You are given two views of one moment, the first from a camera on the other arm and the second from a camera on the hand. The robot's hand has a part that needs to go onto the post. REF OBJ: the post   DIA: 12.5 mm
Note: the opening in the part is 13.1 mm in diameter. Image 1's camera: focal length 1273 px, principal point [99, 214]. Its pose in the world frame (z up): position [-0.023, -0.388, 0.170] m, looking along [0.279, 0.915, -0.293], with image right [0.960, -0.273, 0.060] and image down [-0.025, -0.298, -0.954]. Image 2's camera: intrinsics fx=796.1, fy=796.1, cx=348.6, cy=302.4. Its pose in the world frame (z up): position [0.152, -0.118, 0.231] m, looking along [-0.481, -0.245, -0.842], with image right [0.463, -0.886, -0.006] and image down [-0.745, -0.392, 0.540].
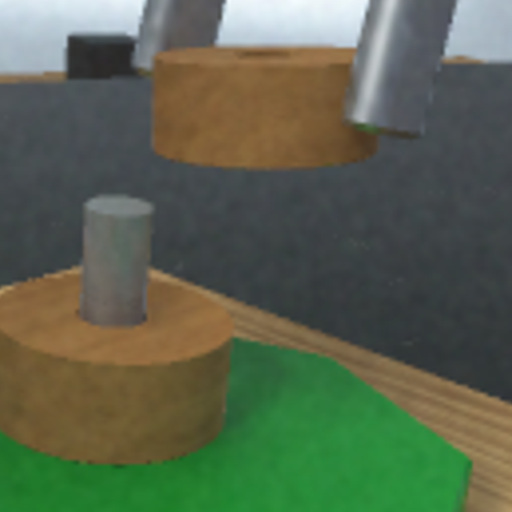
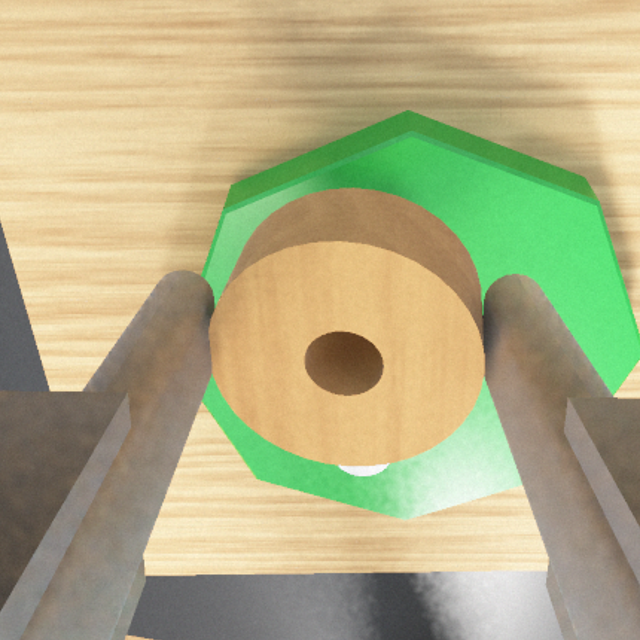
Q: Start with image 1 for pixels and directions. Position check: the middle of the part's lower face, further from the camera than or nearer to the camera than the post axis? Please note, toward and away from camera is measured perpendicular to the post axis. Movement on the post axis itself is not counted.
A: Further
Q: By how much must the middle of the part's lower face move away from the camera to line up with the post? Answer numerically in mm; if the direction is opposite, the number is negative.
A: -33
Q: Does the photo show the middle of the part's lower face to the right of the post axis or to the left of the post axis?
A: Right
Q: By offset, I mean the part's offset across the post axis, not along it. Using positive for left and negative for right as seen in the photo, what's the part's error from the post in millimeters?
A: -27 mm
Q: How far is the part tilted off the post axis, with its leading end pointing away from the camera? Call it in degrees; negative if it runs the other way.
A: -4
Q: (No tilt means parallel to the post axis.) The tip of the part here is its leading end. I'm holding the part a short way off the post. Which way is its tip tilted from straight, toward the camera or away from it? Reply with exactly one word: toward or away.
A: toward
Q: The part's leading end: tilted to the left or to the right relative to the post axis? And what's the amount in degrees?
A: 5° right
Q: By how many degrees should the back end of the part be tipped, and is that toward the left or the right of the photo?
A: 5°, toward the right.
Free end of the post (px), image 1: [119, 205]
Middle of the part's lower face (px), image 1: [264, 149]
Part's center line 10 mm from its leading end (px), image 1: [265, 100]
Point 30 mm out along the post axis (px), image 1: [130, 42]
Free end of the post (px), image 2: [363, 455]
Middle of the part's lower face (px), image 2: [356, 301]
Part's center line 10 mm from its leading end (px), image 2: [350, 332]
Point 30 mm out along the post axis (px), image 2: [364, 568]
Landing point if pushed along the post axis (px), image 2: [356, 287]
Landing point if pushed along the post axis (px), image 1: [262, 171]
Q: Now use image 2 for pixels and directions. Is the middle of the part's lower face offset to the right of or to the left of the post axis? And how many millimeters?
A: 1 mm left
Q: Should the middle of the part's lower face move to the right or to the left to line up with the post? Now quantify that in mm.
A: 1 mm right
